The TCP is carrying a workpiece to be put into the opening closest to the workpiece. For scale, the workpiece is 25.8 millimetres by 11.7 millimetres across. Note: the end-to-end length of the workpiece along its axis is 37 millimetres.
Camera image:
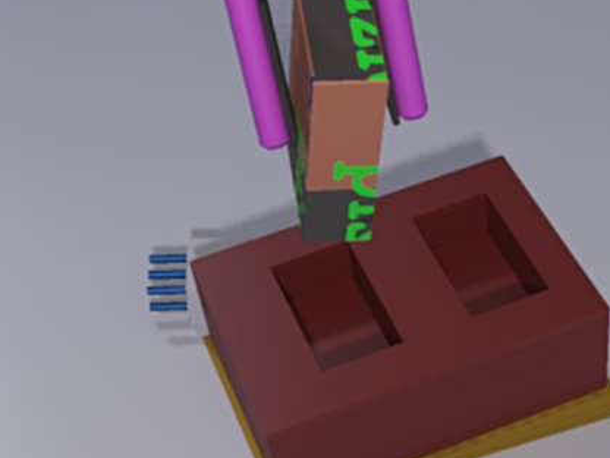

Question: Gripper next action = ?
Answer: Tilt the workpiece's rear end 10° left and 4° to the far side, pivoting on its leading end. Twist it 13° counterclockwise, as seen from its rear end. Shift the workpiece 2.1 mm left and 7.5 mm to the far side. Then push it straight in.

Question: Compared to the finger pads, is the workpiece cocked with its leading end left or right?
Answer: Left

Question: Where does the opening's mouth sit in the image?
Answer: (334, 303)

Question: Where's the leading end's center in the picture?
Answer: (326, 188)

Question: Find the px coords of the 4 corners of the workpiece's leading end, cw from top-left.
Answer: (285, 138), (349, 136), (369, 240), (302, 244)

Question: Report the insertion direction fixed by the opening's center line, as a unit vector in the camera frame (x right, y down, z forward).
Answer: [0.07, 0.64, 0.76]

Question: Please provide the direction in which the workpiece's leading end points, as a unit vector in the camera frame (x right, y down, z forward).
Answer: [-0.11, 0.60, 0.79]

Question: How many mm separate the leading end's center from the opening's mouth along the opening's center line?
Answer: 37.9 mm

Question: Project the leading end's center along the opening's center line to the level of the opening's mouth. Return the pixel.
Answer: (349, 329)
